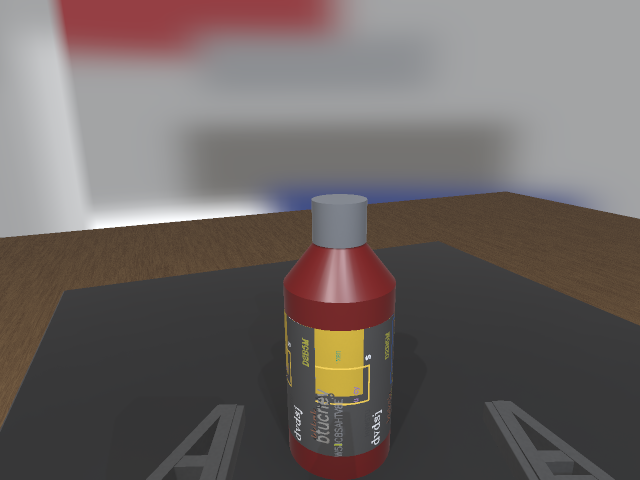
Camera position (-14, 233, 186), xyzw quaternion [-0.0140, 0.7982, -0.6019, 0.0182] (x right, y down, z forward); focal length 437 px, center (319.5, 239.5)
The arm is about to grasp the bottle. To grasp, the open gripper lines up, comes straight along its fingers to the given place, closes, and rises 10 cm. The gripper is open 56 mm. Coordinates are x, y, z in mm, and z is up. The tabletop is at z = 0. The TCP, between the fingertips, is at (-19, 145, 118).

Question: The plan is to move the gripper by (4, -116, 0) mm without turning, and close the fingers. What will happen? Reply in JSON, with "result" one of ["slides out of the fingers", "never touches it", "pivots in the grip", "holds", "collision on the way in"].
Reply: {"result": "slides out of the fingers"}
